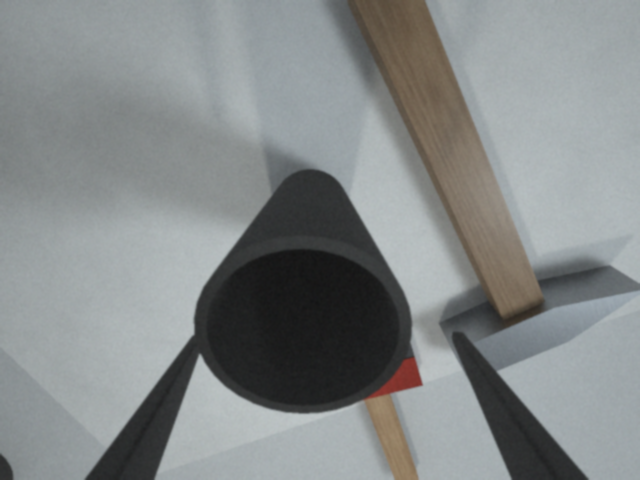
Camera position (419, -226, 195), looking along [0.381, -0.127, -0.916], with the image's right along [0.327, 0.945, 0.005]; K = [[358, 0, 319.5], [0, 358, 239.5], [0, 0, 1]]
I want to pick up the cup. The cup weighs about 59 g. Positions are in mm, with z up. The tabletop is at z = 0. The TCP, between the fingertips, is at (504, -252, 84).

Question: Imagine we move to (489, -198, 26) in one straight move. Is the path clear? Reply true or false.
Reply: false

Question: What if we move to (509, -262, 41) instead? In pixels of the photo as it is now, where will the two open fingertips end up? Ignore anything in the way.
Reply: (215, 294) and (404, 292)
